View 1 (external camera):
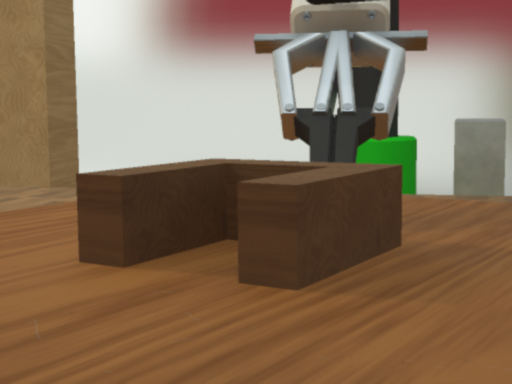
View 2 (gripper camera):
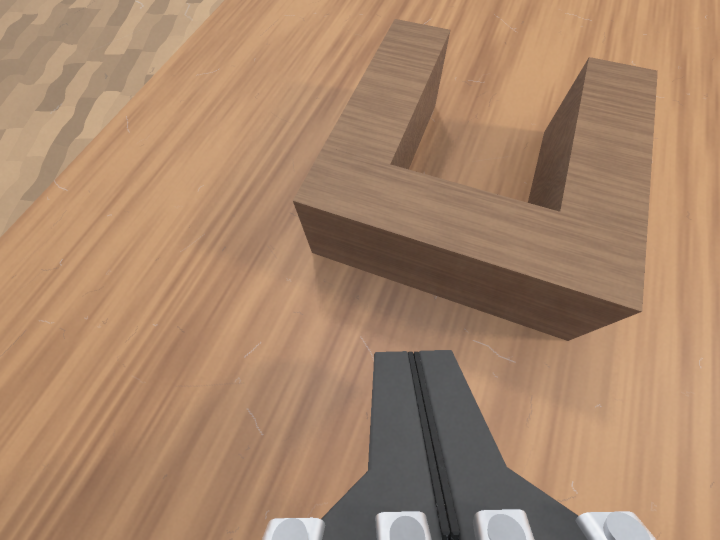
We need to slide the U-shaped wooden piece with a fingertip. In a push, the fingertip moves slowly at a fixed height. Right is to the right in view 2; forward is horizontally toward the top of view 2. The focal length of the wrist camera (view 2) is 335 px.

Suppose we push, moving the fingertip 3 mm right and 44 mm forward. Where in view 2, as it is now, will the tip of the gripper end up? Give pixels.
[414, 217]

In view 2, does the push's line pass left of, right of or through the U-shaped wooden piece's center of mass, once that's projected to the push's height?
Left of it

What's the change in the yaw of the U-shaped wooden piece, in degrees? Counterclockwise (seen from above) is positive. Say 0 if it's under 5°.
-8

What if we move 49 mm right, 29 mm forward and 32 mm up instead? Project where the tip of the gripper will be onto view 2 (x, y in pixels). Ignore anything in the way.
[682, 188]

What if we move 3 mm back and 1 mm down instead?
[412, 383]
